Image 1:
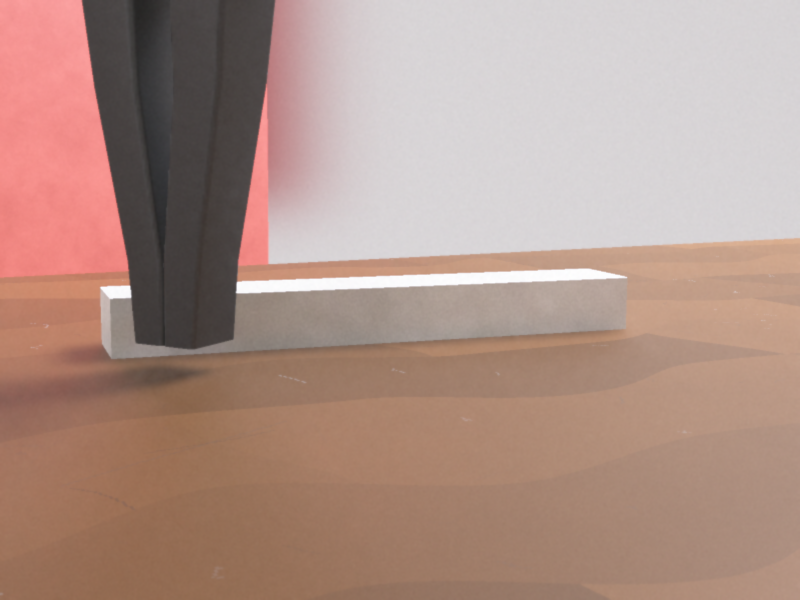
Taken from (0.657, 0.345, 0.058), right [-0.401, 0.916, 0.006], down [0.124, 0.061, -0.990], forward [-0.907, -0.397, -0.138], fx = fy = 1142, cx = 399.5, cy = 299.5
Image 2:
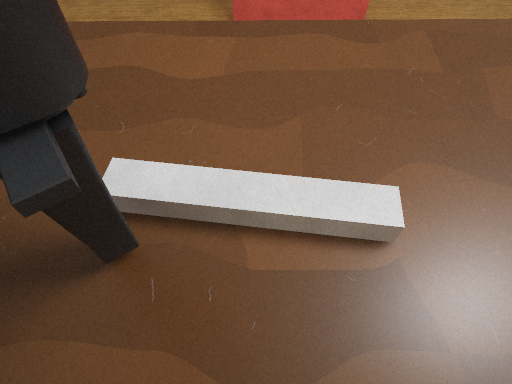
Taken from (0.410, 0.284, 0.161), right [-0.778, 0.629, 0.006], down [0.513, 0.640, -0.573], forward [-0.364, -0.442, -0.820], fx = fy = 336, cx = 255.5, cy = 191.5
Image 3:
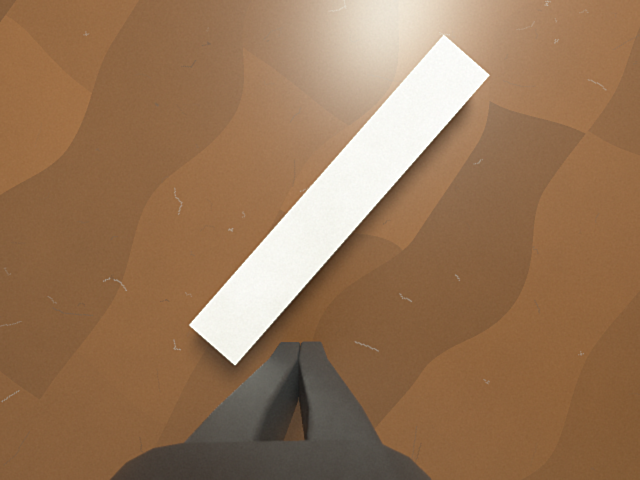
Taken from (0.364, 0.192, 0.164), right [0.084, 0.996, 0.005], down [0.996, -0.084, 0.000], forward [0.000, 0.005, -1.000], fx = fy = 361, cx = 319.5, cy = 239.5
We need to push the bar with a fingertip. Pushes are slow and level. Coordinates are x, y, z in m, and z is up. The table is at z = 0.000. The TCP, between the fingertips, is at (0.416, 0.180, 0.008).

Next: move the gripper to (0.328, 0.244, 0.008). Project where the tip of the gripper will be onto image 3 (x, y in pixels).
(429, 147)

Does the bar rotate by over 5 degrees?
No

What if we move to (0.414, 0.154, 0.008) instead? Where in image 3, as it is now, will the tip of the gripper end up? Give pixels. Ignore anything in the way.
(240, 362)
